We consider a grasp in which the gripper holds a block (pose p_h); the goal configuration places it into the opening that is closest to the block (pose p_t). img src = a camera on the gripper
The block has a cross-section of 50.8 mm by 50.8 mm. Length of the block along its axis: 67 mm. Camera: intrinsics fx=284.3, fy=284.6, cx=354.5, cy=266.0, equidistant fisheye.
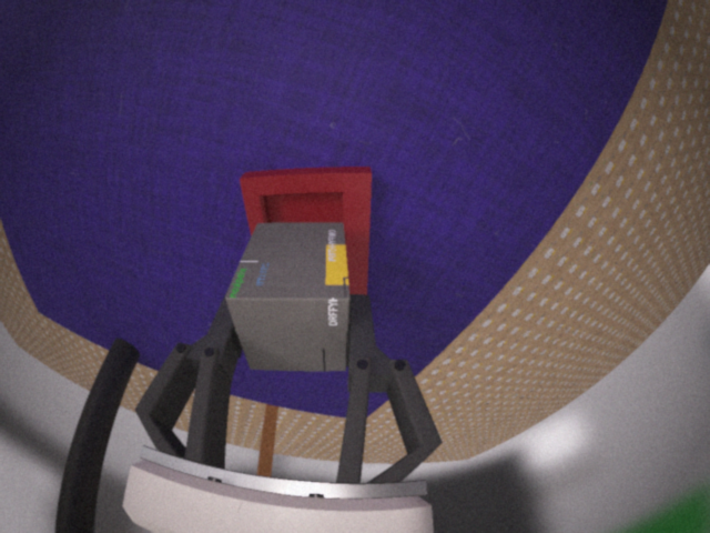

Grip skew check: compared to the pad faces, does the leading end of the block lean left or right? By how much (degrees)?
left, 4 deg
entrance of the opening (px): [305, 231]
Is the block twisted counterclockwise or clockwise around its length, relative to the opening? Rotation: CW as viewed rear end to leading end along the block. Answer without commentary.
clockwise
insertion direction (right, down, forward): [-0.03, -0.62, 0.78]
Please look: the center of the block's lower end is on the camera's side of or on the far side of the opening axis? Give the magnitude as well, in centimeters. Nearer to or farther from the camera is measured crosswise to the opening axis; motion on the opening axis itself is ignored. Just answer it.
far side, 0.70 cm
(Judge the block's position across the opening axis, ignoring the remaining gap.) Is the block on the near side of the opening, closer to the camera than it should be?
No
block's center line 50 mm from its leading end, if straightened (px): [291, 318]
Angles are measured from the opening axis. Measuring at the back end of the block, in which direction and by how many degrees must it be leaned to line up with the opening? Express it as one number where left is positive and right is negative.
+2°
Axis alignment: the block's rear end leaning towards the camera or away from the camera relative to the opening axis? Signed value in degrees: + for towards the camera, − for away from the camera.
3
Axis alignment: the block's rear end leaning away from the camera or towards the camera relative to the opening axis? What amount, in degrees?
towards, 3 deg
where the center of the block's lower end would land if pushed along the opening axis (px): [305, 240]
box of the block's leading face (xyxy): [259, 223, 342, 288]
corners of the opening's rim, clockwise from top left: [262, 198], [342, 194], [344, 261], [274, 262]
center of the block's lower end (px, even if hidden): [302, 258]
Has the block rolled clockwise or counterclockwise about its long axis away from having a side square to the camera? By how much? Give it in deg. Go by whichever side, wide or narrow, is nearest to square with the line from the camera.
counterclockwise, 10 deg
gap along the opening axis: 2.09 cm
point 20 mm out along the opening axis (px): [301, 247]
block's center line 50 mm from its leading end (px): [294, 314]
